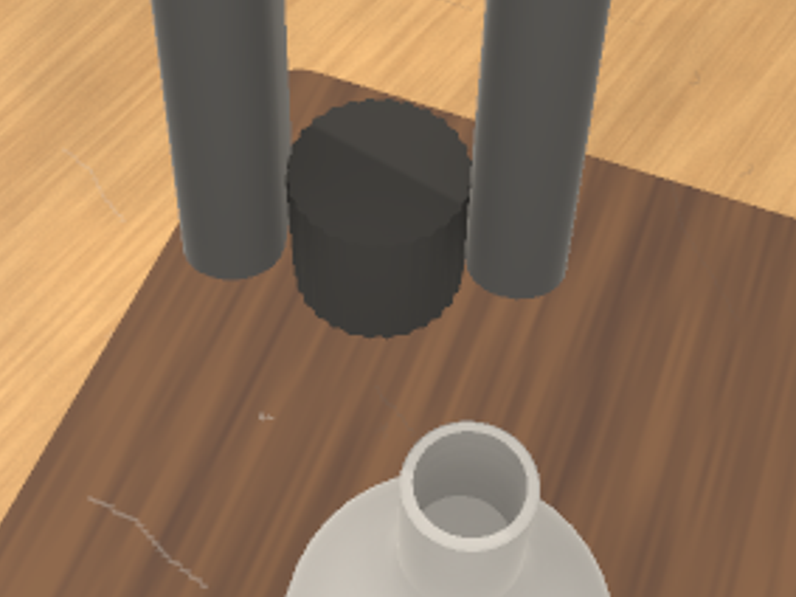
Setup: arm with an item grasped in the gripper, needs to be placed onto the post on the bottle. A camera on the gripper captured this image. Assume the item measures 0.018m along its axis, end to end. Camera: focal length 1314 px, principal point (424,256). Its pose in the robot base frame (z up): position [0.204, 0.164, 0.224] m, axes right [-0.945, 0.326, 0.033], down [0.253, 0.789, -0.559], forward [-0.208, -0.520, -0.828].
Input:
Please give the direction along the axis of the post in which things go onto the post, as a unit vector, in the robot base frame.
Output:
[0.00, 0.00, -1.00]
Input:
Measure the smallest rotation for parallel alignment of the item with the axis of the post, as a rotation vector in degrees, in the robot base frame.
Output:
[0, 0, 0]
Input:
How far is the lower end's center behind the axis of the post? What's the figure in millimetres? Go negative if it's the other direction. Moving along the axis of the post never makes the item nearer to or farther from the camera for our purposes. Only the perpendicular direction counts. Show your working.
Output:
Lower end at (378,265), post at (470,483)
Gap along the axis ≈ 0.1 mm
Pushed straight on, it lands at (378,266)
Its miss has a component of 210.1 px away from the viewer
Scale that way ≈ 7.94 px/mm
Offset = 210.1 / 7.94 = 26.5 mm
Answer: +26.5
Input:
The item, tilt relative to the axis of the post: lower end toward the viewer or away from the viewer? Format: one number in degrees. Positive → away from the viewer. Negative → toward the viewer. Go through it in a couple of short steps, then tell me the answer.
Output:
If it were straight, the item would be seen about 34° from end-on
It's seen about 34° from end-on
Its tail end leans 34 - 34 = 0°
Answer: 0
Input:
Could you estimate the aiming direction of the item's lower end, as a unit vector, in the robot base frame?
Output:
[0.00, 0.00, -1.00]
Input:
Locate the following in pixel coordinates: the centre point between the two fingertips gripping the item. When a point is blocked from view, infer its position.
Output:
(377,240)
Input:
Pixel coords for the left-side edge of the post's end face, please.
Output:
(400,478)
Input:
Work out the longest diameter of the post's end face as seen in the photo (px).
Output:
141 px
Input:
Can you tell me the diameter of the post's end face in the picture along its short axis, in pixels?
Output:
129 px
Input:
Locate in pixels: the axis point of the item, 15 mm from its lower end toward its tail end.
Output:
(379,187)
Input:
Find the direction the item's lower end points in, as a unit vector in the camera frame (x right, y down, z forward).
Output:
[-0.03, 0.56, 0.83]
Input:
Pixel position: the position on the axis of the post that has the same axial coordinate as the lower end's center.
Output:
(470,482)
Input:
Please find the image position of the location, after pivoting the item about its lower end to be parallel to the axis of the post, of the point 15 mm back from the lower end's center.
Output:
(379,187)
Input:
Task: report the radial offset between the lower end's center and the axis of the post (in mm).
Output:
28.9 mm
